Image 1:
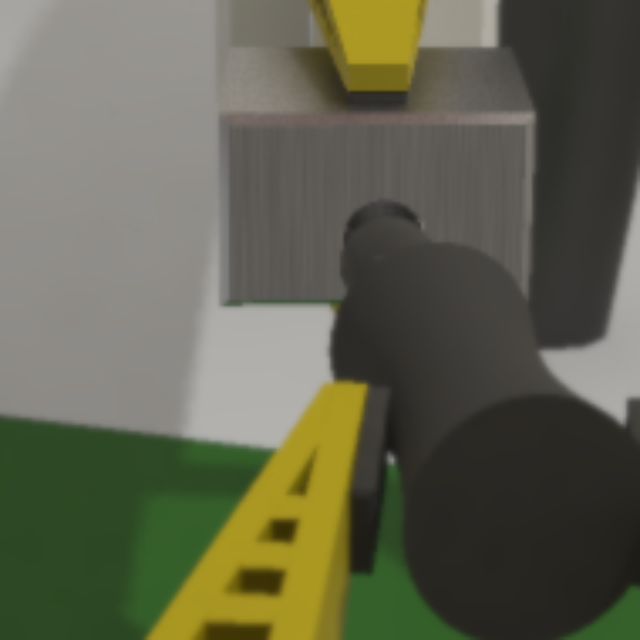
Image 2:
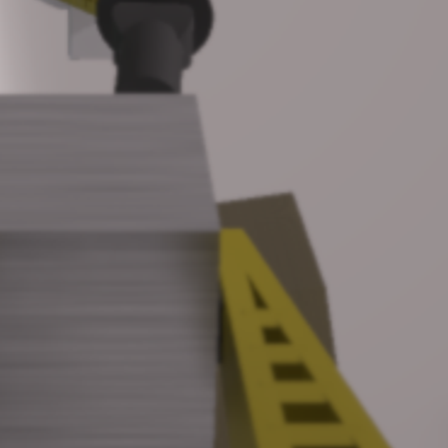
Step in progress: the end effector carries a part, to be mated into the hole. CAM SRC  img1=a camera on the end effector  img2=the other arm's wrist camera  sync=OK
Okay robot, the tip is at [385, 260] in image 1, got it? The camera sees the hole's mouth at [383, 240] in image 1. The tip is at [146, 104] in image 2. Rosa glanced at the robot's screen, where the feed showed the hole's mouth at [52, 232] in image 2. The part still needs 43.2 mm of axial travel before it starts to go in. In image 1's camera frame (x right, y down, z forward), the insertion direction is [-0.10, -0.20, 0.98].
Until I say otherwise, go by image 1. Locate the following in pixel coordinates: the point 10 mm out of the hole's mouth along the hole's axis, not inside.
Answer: [386, 267]
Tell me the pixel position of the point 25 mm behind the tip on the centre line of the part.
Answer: [424, 329]
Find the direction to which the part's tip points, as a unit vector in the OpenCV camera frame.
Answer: [-0.23, -0.11, 0.97]
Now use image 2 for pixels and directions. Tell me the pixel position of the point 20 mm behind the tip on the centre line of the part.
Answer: [152, 43]
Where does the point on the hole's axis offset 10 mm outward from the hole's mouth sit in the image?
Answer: [53, 195]
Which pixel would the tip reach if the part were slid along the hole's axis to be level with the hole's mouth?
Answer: [160, 242]
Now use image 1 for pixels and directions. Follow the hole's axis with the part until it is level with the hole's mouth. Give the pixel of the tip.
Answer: [374, 143]
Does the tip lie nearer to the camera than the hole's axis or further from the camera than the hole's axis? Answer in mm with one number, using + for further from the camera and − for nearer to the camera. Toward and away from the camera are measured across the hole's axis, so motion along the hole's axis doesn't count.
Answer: -15.3
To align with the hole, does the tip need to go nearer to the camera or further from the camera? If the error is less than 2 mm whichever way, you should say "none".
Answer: further
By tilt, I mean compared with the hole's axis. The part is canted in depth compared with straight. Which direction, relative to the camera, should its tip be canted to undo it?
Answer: Toward the camera
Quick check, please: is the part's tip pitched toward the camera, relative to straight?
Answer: No
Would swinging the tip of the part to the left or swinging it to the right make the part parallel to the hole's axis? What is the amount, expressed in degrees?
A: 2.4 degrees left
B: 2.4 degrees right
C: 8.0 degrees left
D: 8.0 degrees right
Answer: D
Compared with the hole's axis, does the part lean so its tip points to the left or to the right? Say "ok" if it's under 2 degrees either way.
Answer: left
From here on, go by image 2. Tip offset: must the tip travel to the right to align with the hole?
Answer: no
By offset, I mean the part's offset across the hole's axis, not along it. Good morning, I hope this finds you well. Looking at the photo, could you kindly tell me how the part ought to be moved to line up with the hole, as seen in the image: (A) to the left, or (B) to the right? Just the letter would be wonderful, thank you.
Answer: A
